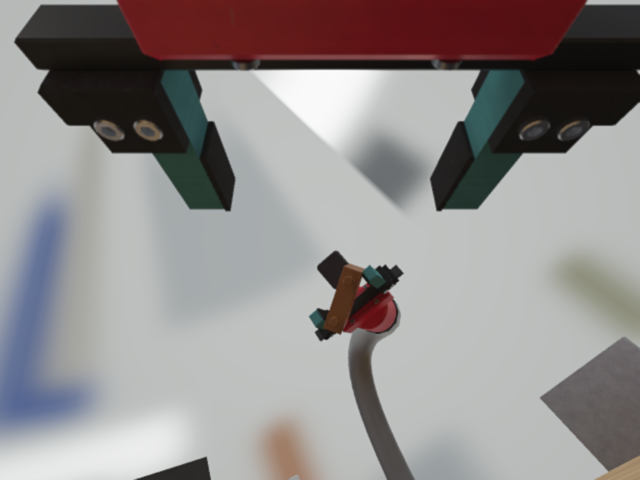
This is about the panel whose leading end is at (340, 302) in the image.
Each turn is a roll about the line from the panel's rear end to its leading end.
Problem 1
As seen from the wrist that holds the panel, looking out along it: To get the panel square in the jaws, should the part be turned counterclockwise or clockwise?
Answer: counterclockwise
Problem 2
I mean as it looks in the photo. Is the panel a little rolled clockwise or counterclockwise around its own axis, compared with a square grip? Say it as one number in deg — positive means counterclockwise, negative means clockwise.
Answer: 31
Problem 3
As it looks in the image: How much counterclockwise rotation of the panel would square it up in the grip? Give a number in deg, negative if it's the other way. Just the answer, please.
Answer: -31
